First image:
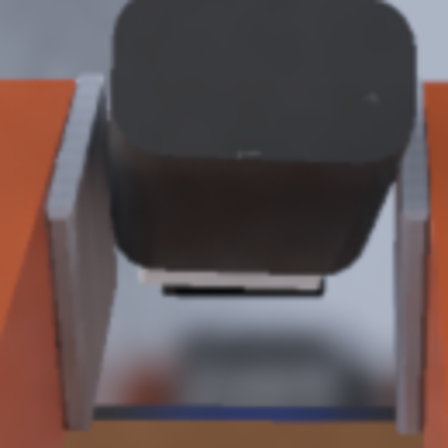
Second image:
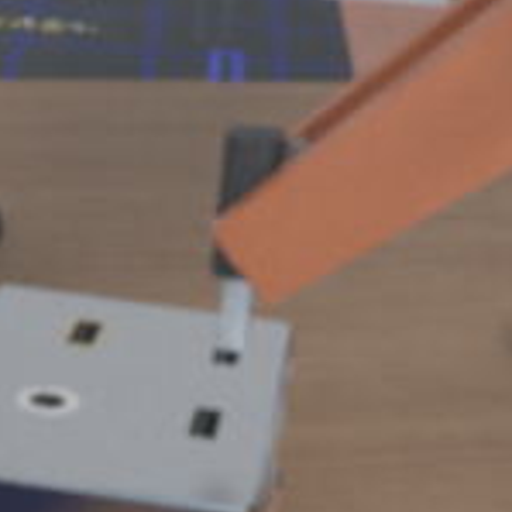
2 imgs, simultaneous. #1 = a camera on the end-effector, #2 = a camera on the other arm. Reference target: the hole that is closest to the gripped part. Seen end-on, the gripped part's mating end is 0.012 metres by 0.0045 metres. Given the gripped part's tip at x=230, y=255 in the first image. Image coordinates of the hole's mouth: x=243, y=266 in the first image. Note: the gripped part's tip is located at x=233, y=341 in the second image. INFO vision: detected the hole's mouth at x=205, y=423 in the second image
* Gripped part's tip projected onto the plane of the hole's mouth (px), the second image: x=224, y=426
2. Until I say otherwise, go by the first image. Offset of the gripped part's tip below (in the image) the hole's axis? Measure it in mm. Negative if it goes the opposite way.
3.2
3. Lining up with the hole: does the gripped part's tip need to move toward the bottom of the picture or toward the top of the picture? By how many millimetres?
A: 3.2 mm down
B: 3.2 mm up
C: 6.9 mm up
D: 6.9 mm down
B
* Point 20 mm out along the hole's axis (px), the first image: x=228, y=189
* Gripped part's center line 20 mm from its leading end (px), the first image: x=247, y=163
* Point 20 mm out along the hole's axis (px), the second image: x=217, y=312
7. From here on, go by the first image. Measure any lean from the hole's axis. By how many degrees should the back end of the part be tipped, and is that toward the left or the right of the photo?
6°, toward the left.
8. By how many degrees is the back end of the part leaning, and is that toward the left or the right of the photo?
6°, toward the right.
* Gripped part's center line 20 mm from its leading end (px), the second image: x=246, y=222
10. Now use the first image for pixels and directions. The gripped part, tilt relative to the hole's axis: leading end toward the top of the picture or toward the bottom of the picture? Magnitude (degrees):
0°
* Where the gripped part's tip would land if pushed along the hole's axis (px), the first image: x=241, y=308
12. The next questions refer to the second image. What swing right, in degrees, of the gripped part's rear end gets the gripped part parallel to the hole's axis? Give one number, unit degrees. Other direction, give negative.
0
